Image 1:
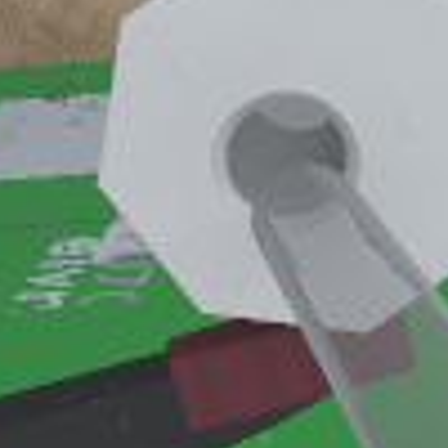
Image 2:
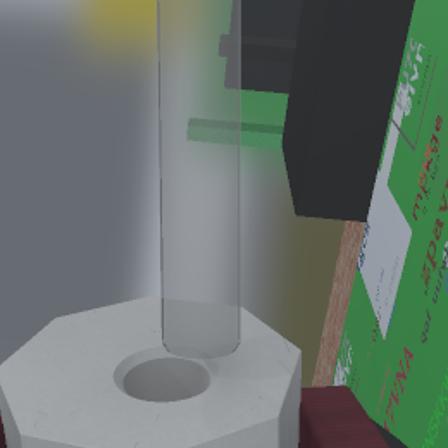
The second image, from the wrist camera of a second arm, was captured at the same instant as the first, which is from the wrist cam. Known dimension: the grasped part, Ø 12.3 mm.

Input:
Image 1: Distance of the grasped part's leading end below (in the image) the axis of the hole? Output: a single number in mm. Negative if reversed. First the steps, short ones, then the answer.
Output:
Tip at [305, 215], hole at [286, 162]
Gap along the axis ≈ 3.4 mm
Pushed straight in, it lands at [306, 207]
Its miss has a component of 45.2 px toward the bottom of the picture
Scale that way ≈ 8.44 px/mm
Offset = 45.2 / 8.44 = 5.4 mm
Answer: +5.4

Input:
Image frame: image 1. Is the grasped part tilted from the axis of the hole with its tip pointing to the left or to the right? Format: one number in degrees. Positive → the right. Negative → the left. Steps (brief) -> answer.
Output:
Tip at [305, 215]
50 mm back along its center line: [402, 363]
If it were straight, that would be at [288, 375]
The difference has a component of 114.0 px to the right
At about 11.93 px/mm, that's 114.0 / 11.93 = 9.6 mm
Its tail end leans asin(9.6 / 50) = 11° that way, so its tip points to the left
Answer: -11

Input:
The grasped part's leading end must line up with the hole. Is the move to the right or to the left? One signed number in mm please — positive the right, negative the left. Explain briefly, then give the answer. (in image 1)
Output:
Tip at [305, 215], hole at [286, 162]
Gap along the axis ≈ 3.4 mm
Pushed straight in, it lands at [306, 207]
Its miss has a component of 18.1 px to the right
Scale that way ≈ 8.91 px/mm
Offset = 18.1 / 8.91 = 2.0 mm
Answer: -2.0

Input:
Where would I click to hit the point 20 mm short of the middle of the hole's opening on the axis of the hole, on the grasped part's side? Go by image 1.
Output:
[278, 209]

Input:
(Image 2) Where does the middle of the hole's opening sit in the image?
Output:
[166, 371]

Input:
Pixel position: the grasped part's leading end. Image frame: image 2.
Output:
[201, 347]

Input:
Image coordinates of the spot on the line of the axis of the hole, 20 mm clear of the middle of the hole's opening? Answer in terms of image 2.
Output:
[159, 252]

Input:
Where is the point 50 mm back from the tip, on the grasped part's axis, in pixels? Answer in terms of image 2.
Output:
[198, 18]

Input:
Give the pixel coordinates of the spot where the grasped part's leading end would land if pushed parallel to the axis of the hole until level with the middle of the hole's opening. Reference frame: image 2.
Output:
[201, 366]

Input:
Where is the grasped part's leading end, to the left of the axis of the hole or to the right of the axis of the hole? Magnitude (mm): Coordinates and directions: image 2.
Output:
Right, 5.6 mm

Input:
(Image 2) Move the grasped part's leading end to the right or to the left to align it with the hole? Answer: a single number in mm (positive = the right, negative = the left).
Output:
-5.6
